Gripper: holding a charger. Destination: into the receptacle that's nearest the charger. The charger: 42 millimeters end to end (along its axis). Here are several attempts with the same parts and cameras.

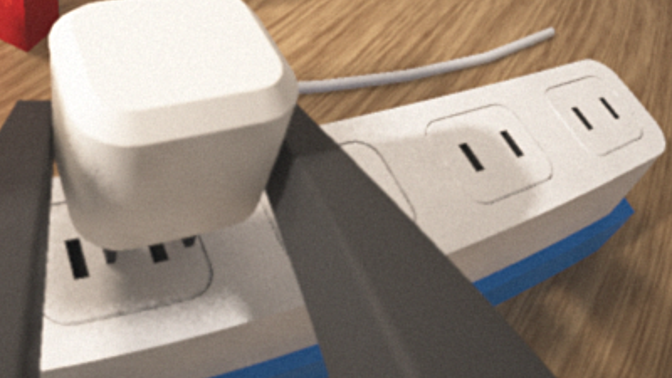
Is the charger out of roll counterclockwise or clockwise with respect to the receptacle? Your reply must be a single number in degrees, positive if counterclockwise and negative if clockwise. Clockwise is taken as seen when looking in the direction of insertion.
0
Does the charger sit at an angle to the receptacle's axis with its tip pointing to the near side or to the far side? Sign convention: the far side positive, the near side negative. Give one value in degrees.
0

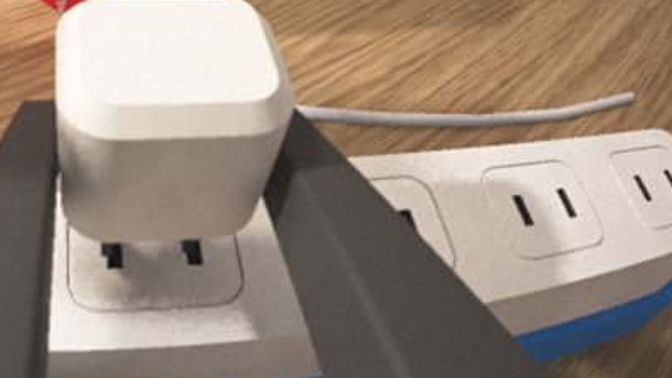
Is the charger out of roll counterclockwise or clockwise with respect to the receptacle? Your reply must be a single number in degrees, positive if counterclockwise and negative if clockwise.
0
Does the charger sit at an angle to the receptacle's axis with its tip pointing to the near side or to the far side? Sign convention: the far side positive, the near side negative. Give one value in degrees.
0

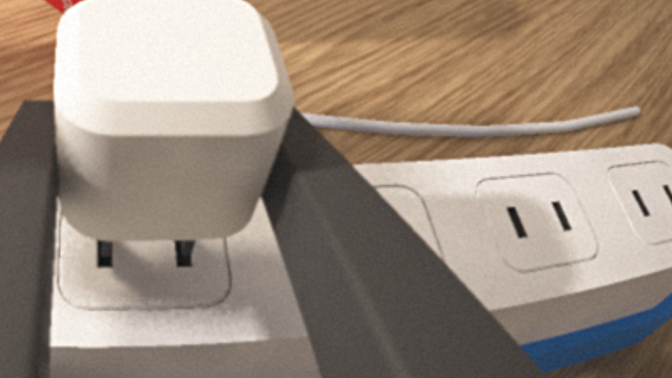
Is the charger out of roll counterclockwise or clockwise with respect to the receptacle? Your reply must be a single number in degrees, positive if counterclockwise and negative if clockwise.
0
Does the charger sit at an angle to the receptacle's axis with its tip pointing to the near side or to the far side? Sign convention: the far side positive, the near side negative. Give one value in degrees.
0

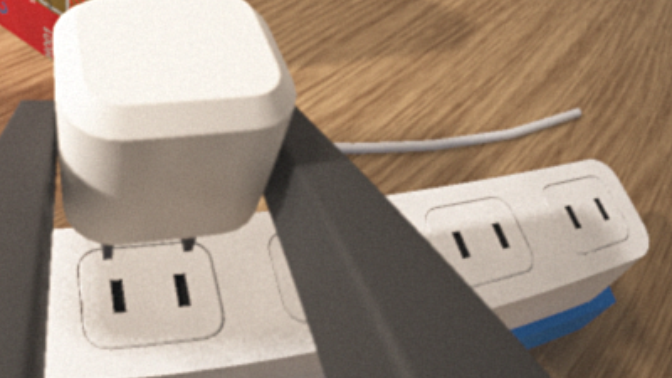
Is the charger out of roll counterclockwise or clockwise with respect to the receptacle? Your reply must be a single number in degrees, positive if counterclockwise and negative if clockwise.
1
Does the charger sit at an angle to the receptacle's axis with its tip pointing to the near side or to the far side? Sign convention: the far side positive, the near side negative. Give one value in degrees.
-1

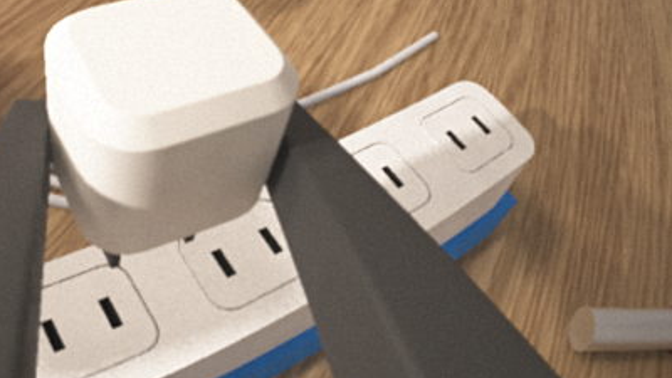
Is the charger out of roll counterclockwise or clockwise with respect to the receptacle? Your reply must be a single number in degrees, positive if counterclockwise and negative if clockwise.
-4
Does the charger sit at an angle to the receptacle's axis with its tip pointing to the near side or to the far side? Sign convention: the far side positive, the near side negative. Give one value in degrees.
0

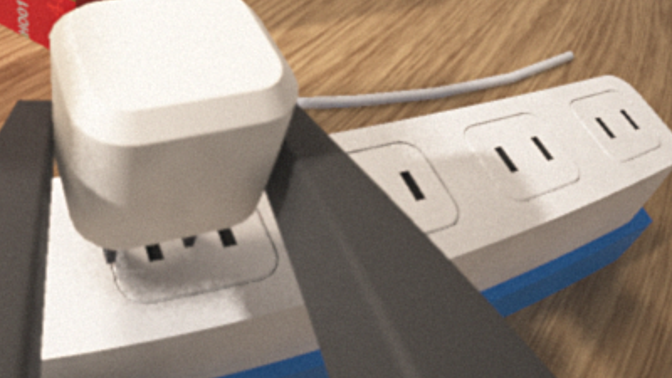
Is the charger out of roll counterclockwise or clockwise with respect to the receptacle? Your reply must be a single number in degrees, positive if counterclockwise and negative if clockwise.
1
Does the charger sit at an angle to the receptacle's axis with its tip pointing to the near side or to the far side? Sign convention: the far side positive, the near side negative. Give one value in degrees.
3

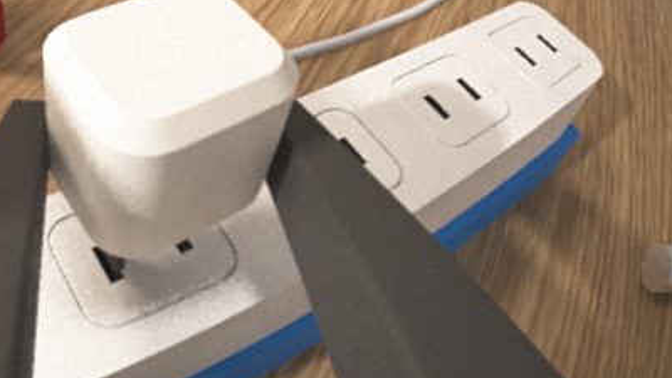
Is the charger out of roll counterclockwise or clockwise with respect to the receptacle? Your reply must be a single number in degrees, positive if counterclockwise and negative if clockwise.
3
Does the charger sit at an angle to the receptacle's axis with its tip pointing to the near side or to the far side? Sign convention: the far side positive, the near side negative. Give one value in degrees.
0

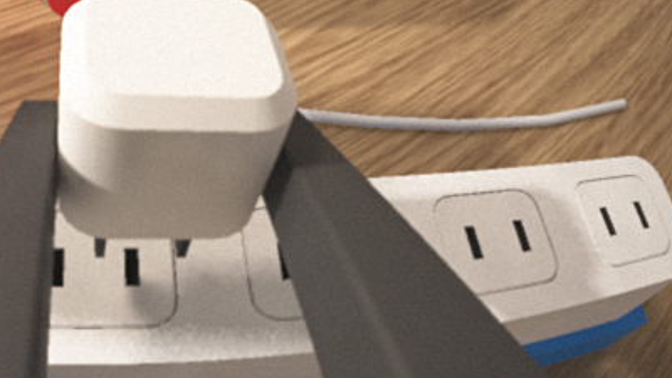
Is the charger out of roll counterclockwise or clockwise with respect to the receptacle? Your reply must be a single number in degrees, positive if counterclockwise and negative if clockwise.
0
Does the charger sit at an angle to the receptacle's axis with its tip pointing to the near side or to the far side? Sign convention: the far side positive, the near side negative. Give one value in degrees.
-6
